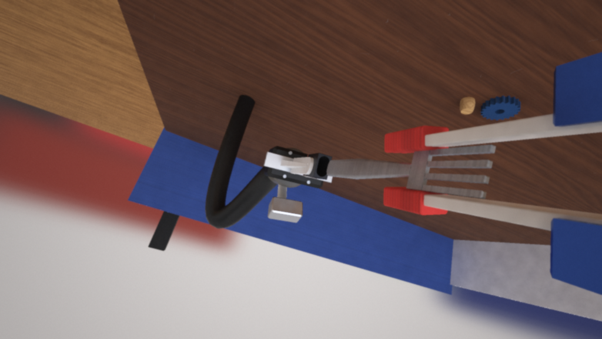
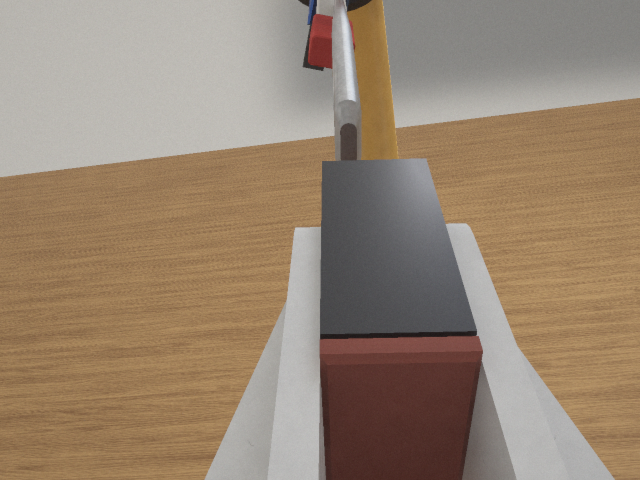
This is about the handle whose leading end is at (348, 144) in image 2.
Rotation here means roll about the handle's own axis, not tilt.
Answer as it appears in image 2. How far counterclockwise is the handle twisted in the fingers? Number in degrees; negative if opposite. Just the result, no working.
13
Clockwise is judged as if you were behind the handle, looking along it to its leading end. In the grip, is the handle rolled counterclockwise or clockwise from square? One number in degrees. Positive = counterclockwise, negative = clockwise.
-13
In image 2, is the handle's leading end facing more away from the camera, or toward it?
Toward
